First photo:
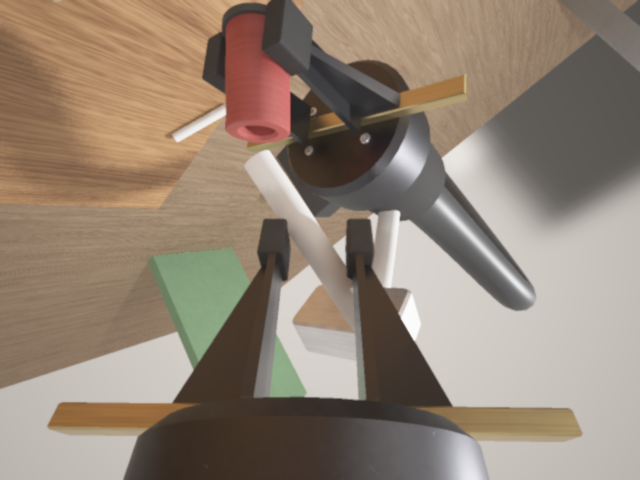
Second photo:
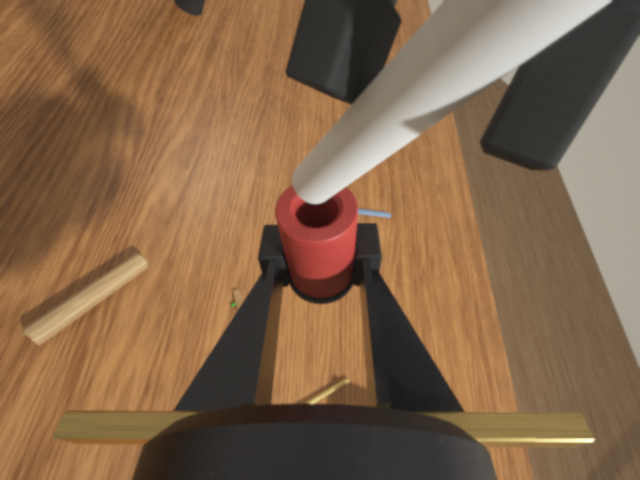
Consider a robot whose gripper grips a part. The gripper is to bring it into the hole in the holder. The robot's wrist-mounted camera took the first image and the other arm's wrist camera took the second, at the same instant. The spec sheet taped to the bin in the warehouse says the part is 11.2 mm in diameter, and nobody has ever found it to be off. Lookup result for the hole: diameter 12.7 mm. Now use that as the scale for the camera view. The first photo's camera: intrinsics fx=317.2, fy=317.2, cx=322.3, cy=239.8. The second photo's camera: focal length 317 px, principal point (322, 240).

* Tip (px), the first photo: (257, 159)
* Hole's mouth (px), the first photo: (258, 133)
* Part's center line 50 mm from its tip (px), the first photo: (331, 270)
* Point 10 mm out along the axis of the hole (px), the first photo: (257, 159)
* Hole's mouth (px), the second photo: (316, 207)
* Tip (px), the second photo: (312, 182)
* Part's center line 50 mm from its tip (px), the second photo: (480, 33)
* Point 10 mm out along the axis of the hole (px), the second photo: (314, 182)
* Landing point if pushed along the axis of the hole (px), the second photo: (314, 207)
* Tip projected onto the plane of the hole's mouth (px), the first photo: (257, 133)

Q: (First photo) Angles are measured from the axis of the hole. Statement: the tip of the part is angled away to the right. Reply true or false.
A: false
